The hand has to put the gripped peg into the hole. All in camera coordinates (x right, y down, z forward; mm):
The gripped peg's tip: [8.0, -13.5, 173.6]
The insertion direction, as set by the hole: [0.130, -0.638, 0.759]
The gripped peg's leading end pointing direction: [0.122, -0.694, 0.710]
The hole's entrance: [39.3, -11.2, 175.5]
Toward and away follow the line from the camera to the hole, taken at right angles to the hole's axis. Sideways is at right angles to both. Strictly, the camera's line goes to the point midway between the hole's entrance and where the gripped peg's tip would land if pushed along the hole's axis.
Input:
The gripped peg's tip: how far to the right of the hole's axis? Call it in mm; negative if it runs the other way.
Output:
-30.8
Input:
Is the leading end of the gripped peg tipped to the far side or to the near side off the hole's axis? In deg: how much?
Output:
Near side, 4°
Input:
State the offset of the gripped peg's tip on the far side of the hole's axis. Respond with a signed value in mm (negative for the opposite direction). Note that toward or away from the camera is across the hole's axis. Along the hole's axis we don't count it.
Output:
-4.6
